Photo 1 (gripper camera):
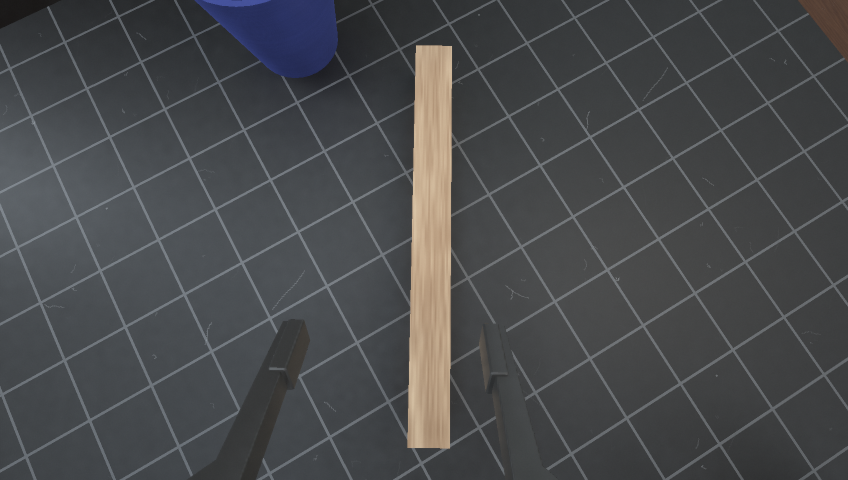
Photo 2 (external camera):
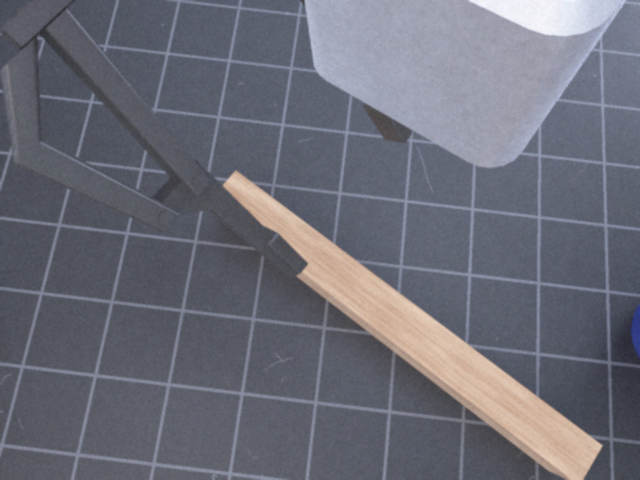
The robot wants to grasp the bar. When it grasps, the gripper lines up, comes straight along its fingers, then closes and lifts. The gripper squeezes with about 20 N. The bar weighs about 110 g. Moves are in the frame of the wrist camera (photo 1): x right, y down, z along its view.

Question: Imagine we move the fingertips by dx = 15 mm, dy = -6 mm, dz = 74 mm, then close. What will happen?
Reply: It's held firmly, and lifts cleanly.

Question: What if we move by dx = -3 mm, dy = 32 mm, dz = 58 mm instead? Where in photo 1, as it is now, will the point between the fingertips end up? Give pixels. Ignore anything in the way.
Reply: [397, 362]

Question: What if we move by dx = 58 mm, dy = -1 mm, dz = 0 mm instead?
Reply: [550, 327]
